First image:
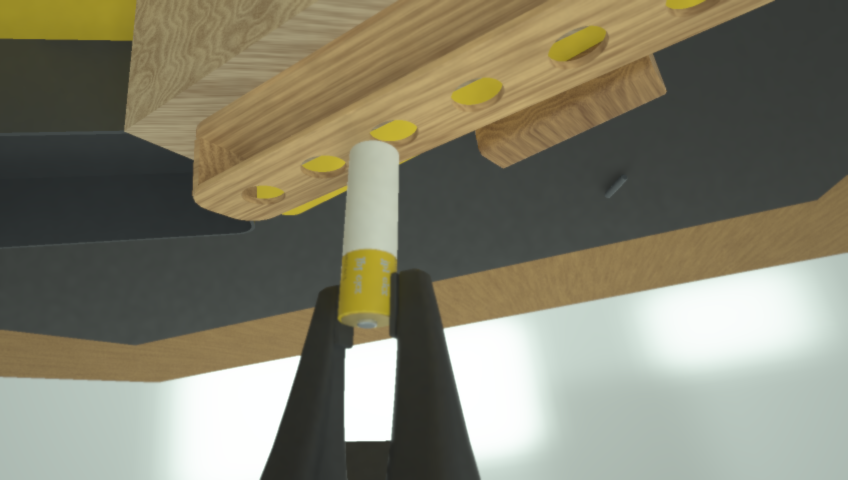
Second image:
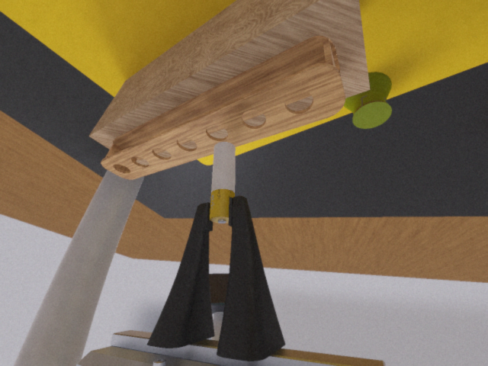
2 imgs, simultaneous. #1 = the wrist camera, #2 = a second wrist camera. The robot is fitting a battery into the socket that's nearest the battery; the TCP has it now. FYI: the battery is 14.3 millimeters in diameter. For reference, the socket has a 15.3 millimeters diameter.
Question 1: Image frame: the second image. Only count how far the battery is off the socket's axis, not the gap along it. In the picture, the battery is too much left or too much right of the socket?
Too much right
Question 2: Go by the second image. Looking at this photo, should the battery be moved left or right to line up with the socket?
It should be moved left.
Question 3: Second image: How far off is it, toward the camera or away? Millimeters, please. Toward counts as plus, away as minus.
-2.3 mm
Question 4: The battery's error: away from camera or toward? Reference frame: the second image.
Away from the camera.
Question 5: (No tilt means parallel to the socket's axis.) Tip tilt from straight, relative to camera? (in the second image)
3° toward the camera.
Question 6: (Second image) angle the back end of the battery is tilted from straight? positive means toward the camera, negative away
-3°
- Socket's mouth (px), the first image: (394, 134)
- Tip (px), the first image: (374, 154)
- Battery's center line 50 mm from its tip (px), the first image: (367, 320)
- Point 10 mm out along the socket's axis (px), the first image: (397, 163)
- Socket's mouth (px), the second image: (217, 133)
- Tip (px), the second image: (224, 147)
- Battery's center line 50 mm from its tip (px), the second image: (222, 220)
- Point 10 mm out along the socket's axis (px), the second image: (214, 144)
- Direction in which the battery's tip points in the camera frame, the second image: [-0.01, -0.90, 0.43]
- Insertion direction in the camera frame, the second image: [0.12, -0.85, 0.51]
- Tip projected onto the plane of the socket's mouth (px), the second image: (226, 138)
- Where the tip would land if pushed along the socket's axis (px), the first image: (371, 129)
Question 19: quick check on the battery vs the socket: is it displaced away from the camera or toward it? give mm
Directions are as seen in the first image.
toward the camera, 3.9 mm
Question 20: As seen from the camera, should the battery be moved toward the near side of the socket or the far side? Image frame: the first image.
far
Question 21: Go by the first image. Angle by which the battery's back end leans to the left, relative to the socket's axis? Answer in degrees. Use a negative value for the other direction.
7
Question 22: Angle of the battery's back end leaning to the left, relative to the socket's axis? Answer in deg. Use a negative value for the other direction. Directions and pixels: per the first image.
7
